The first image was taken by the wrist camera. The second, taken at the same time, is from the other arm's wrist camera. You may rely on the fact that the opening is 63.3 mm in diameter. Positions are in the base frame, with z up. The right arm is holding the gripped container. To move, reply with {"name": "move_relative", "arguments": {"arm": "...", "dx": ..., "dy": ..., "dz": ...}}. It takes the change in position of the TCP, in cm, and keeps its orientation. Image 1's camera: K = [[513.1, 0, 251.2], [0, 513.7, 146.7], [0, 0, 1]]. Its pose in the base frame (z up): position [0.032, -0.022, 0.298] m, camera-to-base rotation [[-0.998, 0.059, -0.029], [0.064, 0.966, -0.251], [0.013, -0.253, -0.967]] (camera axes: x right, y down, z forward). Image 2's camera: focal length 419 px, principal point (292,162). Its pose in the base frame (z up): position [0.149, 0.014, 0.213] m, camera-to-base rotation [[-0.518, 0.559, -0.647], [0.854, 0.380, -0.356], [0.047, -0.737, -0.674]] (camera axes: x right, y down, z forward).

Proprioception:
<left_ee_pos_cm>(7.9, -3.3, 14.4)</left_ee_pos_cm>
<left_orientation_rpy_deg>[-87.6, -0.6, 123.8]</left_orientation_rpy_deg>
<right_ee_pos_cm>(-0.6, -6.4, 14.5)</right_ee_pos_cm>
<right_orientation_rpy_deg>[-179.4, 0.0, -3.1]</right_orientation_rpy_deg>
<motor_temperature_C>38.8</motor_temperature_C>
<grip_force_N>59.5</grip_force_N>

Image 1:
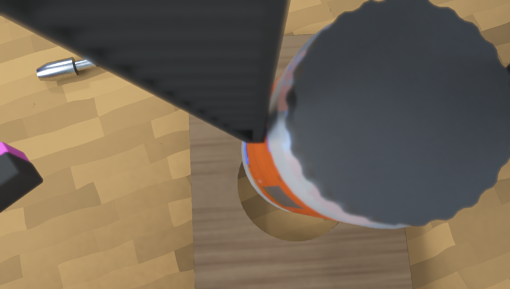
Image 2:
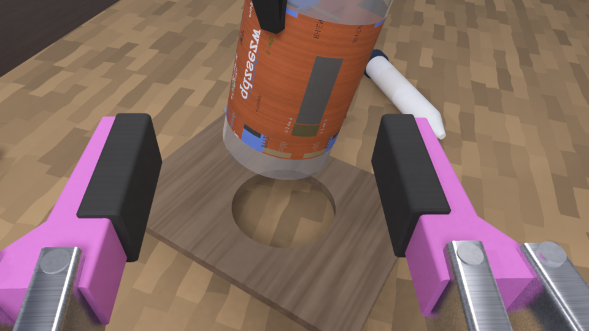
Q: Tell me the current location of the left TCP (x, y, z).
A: (7.9, -3.3, 14.4)
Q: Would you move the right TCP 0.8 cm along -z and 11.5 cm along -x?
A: {"name": "move_relative", "arguments": {"arm": "right", "dx": -11.5, "dy": 0.0, "dz": -0.8}}
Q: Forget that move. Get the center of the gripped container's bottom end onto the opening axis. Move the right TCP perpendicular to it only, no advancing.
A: {"name": "move_relative", "arguments": {"arm": "right", "dx": 0.0, "dy": 0.7, "dz": 0.0}}
